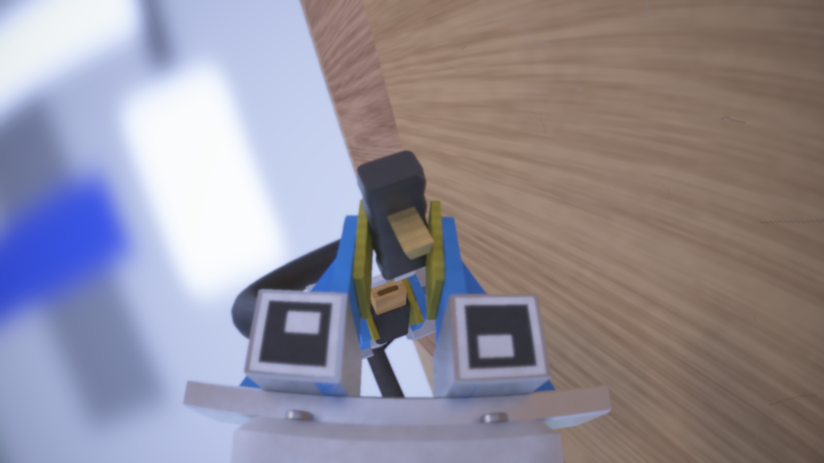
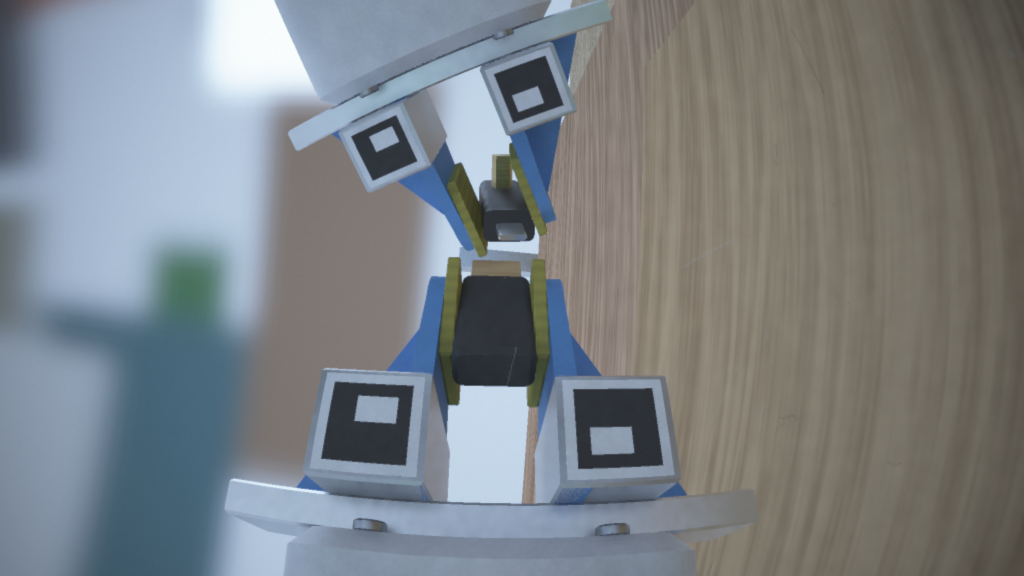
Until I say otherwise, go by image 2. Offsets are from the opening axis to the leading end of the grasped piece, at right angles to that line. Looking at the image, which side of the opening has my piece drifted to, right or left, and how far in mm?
Right, 4.1 mm

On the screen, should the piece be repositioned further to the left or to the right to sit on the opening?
It should be repositioned further to the left.

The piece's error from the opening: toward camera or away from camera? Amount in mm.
Toward camera, 3.2 mm.

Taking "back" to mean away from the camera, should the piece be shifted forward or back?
back

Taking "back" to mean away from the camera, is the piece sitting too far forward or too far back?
too far forward

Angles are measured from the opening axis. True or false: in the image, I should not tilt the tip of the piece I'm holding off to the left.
False

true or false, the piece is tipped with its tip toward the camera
true

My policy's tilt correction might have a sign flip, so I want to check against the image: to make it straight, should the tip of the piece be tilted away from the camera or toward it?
The tip should be tilted away from the camera.
